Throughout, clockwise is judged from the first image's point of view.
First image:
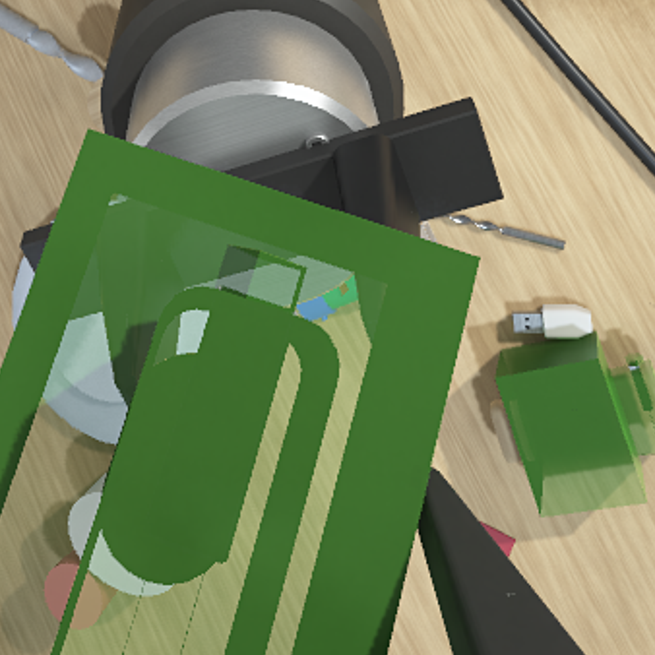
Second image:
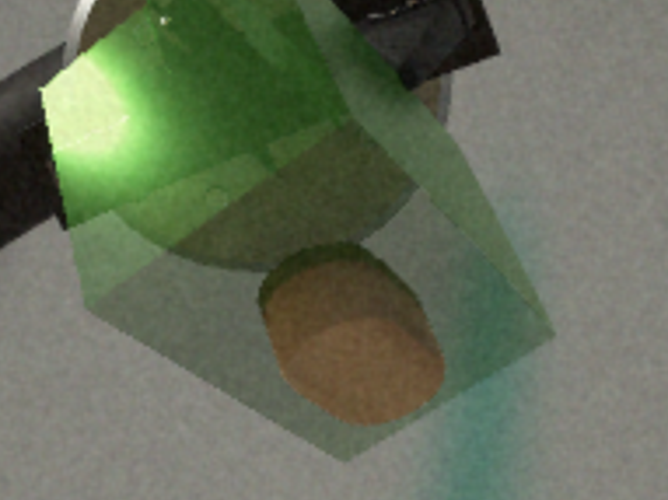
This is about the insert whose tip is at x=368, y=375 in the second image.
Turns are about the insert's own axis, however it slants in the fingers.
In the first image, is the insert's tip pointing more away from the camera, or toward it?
Away
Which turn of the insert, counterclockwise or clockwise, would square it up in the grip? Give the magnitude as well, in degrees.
18° counterclockwise
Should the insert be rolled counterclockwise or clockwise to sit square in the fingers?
Counterclockwise
